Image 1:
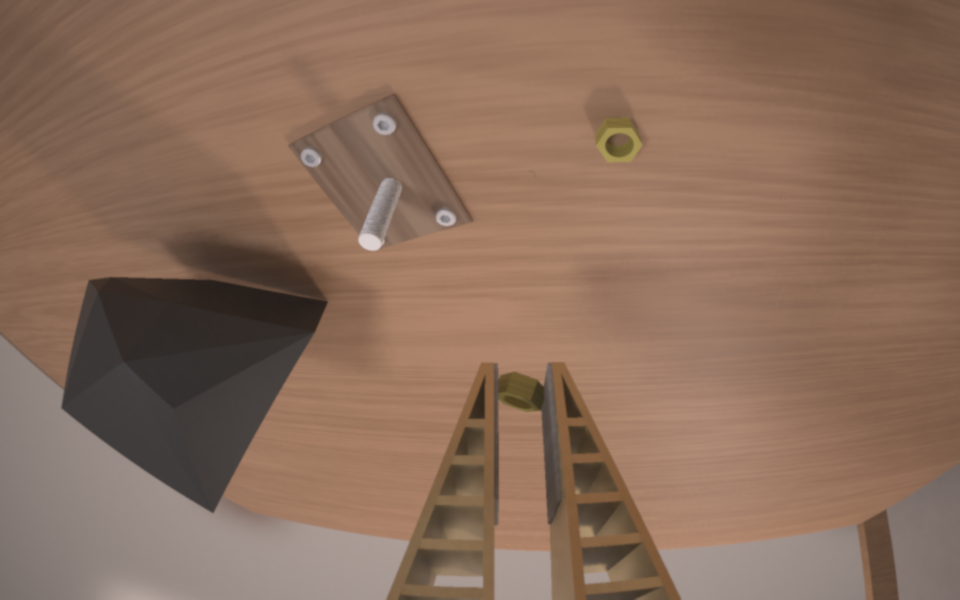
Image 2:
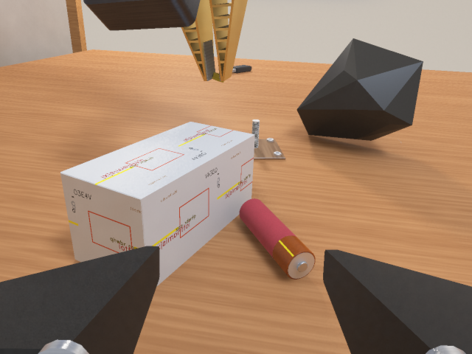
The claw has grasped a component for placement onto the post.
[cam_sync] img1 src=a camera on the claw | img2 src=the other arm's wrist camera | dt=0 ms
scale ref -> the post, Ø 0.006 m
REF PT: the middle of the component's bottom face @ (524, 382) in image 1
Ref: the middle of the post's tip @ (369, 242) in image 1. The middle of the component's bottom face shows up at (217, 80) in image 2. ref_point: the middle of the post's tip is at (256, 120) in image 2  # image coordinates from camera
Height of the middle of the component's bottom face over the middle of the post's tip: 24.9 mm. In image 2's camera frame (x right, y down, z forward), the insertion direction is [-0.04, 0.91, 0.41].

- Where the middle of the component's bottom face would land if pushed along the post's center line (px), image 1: (529, 296)
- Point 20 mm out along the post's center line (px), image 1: (346, 308)
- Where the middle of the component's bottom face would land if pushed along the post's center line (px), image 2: (217, 110)
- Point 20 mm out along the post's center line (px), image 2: (257, 94)
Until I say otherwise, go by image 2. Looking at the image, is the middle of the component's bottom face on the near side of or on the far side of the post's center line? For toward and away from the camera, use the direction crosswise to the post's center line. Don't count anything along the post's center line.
Far side
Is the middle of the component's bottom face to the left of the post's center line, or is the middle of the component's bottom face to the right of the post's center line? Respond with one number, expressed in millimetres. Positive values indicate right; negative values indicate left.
-32
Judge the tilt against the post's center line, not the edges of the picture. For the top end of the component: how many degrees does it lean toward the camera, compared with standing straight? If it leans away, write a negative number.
-4.0°
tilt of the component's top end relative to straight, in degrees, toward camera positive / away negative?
-4.0°
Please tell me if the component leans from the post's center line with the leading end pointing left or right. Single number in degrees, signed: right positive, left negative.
-17.4
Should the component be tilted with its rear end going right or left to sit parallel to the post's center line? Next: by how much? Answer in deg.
17.4° left
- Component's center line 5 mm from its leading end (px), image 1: (516, 402)
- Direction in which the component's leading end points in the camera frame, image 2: [-0.33, 0.89, 0.32]
